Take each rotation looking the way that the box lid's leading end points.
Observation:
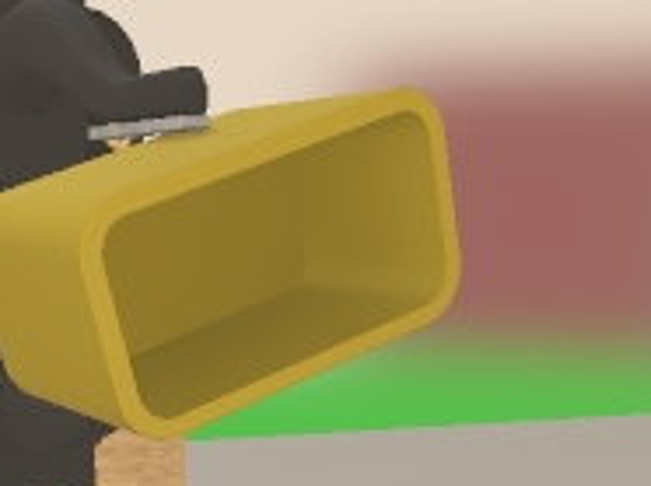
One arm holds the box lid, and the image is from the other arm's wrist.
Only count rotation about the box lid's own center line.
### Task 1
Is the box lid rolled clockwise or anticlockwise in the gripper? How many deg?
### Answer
Clockwise, 16°

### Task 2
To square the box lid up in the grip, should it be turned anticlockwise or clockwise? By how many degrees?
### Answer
Anticlockwise, 16°
